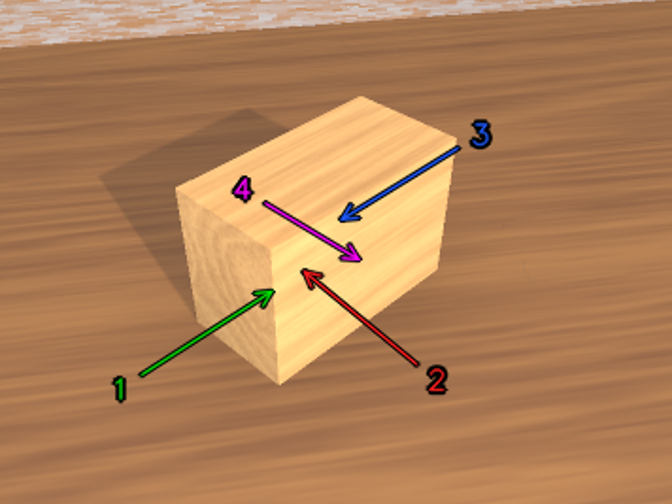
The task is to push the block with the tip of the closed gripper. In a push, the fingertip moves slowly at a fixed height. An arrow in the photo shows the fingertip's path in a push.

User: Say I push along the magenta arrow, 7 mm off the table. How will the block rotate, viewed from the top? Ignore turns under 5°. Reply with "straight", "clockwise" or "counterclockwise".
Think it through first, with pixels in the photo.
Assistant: The push goes from (265, 203) to (358, 259).
In the photo, it goes mostly right.
The center of mass is at (321, 233). Projected to the push's height, it's at (321, 276).
The push's line passes above the center of mass.
Pushing right, above the center of mass, turns it clockwise.
Answer: clockwise
